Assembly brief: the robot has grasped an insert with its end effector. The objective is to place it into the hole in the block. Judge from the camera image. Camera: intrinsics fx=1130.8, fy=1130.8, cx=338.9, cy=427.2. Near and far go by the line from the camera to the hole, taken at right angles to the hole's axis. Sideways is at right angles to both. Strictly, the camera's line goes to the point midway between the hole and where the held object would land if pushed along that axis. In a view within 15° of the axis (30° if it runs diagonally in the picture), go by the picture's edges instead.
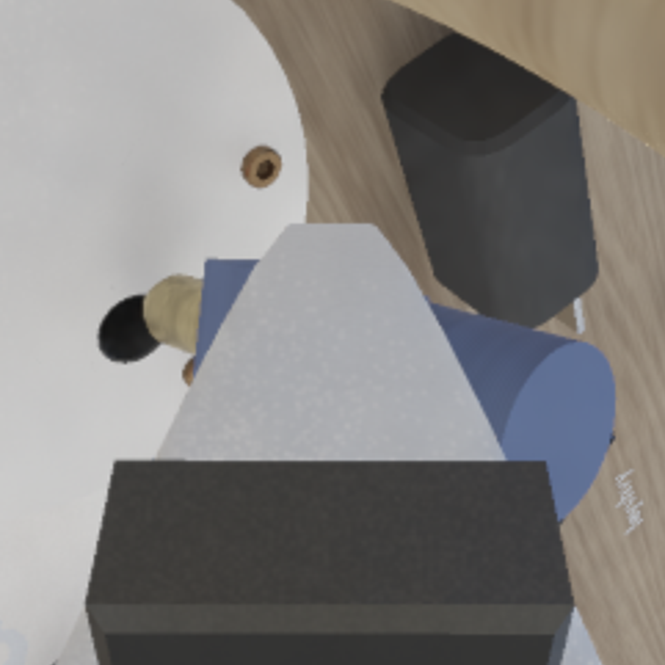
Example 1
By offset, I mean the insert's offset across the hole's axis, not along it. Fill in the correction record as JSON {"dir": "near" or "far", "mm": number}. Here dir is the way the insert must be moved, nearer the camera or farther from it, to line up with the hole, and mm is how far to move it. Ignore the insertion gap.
{"dir": "far", "mm": 3.5}
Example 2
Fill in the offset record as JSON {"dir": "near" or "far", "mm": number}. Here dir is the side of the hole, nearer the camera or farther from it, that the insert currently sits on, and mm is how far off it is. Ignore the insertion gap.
{"dir": "near", "mm": 3.5}
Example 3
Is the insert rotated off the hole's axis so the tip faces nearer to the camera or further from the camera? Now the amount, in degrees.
further, 8°
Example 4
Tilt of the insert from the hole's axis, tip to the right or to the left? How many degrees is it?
left, 17°
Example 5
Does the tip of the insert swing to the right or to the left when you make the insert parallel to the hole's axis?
right
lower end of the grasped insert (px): (165, 306)
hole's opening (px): (134, 329)
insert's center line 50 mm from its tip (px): (450, 400)
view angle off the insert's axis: 38°
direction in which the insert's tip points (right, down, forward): [-0.69, -0.27, 0.67]
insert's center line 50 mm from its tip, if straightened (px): (387, 535)
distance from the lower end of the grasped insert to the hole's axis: 6.2 mm
